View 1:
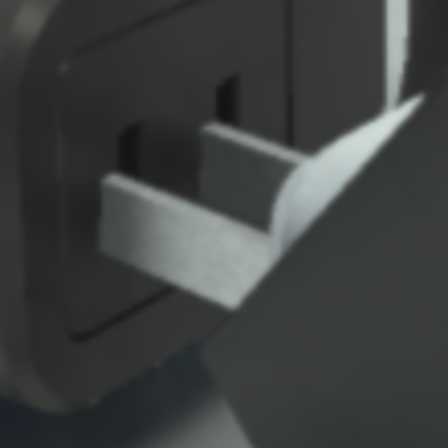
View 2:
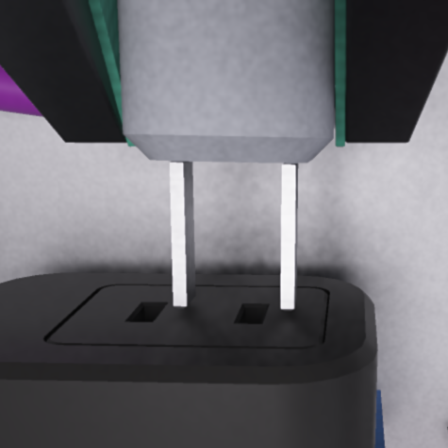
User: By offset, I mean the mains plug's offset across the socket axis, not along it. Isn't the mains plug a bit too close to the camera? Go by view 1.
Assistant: Yes

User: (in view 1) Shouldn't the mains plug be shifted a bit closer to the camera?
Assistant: No

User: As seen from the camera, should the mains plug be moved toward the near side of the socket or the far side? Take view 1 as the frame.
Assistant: far

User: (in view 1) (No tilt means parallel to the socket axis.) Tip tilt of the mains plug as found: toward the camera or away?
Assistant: As found, the tip is tilted 2° toward the camera.

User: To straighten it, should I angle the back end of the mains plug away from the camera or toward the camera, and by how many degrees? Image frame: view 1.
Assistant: Toward the camera, 2 degrees

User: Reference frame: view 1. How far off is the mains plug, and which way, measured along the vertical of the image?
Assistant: 3.5 mm toward the bottom

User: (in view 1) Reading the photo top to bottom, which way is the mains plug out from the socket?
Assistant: Toward the bottom

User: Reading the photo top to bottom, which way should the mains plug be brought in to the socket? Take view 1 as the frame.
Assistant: Toward the top

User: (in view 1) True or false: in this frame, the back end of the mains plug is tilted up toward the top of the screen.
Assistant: False

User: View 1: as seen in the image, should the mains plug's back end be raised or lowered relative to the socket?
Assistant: it should be raised.
